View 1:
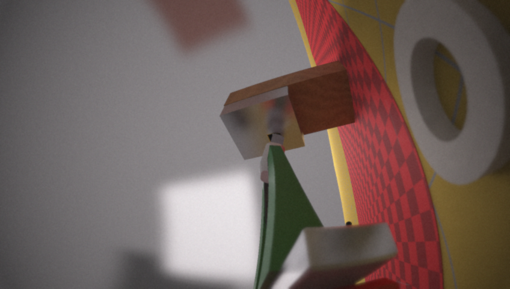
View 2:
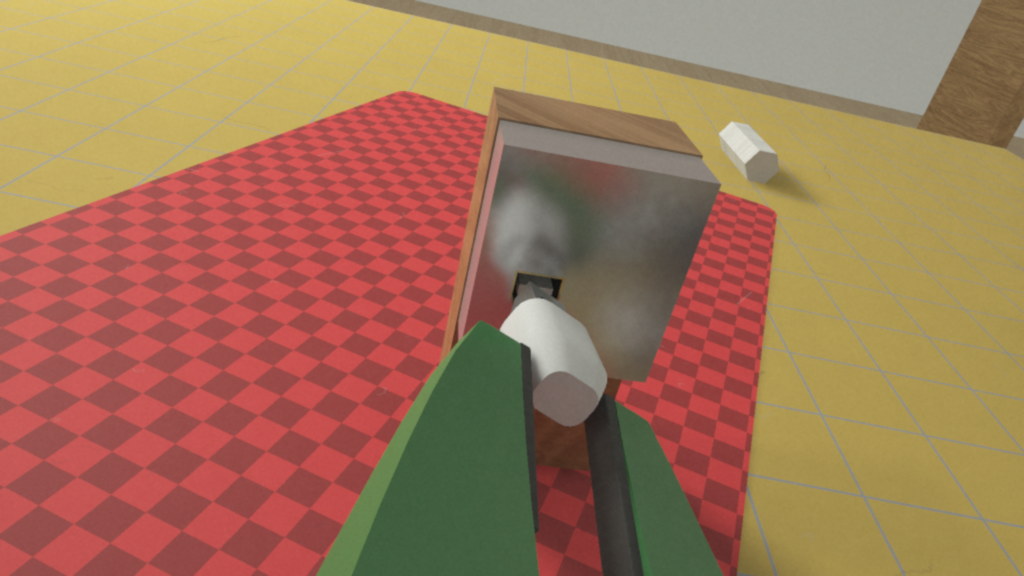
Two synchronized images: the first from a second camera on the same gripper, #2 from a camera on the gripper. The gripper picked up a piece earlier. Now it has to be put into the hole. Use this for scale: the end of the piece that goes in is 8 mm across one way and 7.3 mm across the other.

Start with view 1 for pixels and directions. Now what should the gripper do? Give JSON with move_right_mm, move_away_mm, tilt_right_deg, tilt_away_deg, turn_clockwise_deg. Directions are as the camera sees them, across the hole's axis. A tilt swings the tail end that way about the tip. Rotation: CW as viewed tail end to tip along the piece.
{"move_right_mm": -1.7, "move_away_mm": 0.7, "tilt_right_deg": 8, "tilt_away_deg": -1, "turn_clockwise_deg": -27}
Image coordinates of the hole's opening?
(275, 138)
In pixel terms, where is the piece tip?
(278, 139)
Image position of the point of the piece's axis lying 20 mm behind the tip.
(272, 161)
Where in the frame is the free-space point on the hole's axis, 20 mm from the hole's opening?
(274, 159)
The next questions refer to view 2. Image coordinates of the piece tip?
(533, 306)
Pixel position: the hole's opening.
(535, 293)
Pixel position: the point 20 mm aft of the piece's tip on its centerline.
(551, 358)
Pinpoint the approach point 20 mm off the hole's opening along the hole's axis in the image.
(545, 357)
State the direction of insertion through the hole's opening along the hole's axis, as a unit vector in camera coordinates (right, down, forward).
[-0.05, -0.51, 0.86]
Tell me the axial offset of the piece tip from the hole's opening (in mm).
1.6
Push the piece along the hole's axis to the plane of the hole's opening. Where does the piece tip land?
(533, 302)
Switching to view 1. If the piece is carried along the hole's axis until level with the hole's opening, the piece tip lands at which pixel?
(278, 137)
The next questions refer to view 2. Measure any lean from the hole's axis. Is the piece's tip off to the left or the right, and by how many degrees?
The left, 4°
